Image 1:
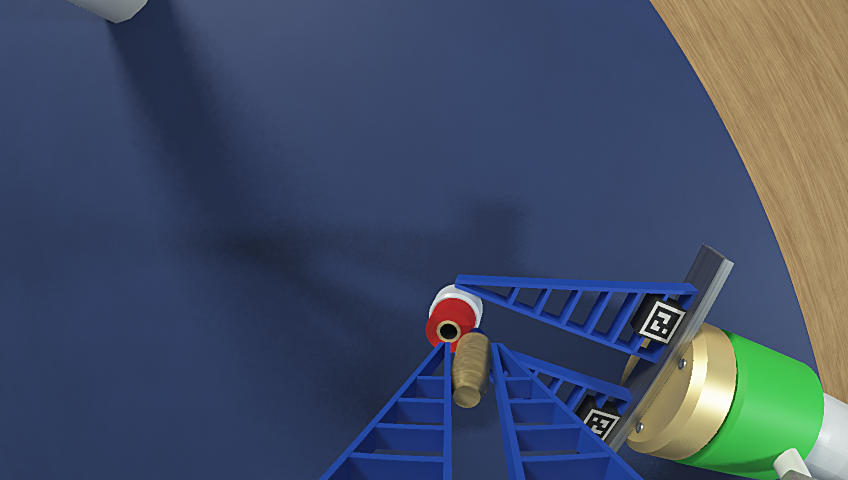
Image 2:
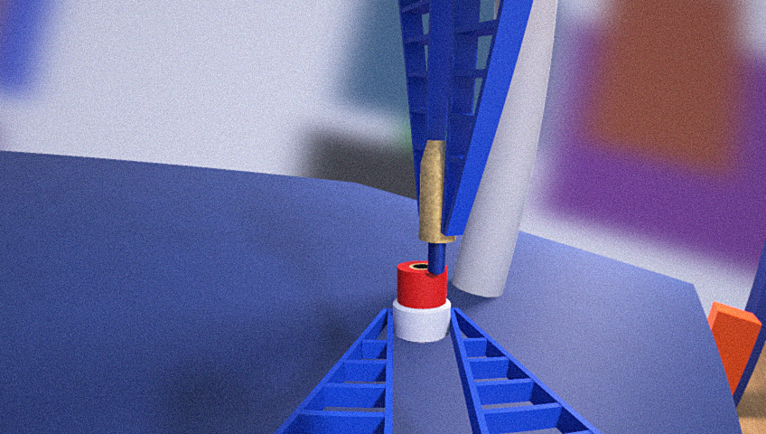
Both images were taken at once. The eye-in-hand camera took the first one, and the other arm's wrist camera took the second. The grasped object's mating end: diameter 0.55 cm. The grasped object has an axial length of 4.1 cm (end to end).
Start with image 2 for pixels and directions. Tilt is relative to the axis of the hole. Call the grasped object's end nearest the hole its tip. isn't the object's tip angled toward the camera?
no
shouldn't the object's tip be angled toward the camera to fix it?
yes
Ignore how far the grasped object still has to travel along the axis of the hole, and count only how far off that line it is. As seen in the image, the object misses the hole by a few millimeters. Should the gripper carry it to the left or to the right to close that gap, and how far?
To the left, 4.5 mm
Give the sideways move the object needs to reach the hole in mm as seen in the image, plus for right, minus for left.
-4.5 mm
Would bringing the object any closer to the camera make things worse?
Yes
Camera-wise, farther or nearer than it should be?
Nearer
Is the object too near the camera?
Yes
